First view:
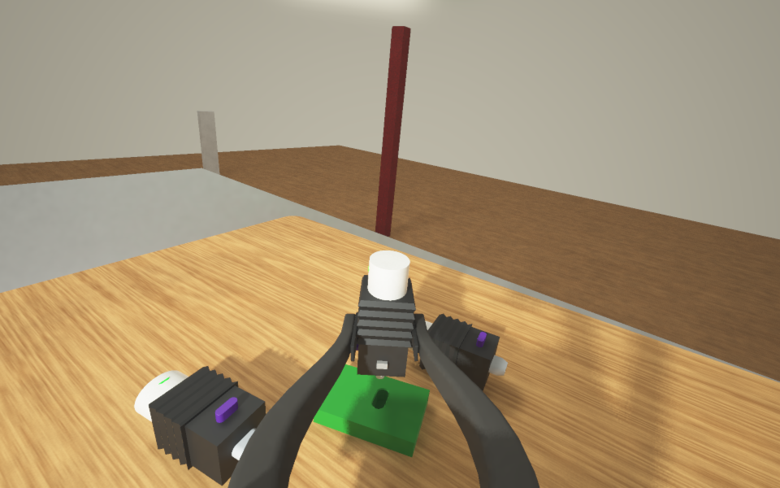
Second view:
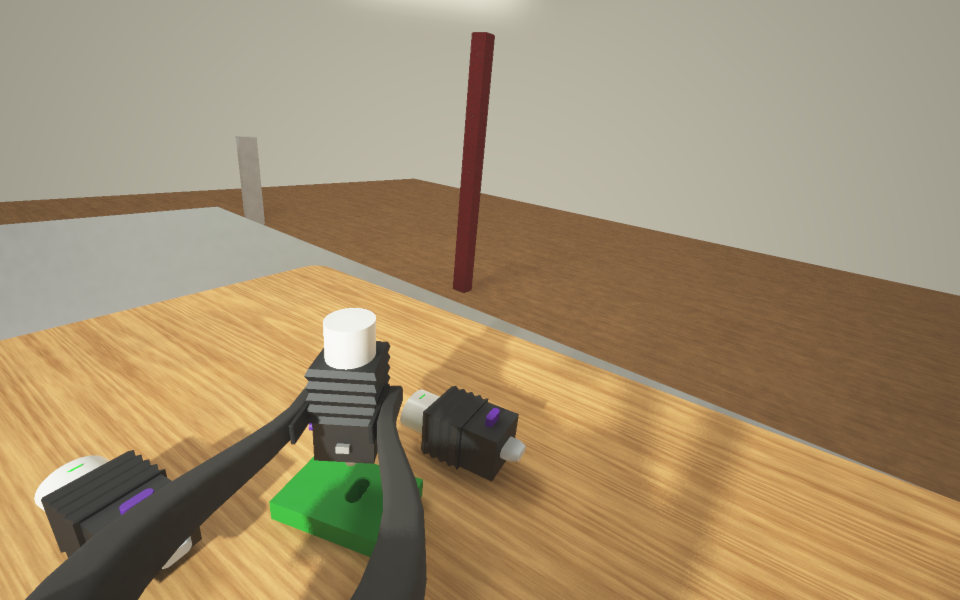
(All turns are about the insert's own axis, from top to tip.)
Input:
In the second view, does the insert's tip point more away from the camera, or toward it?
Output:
Away
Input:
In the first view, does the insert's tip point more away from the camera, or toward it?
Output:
Away
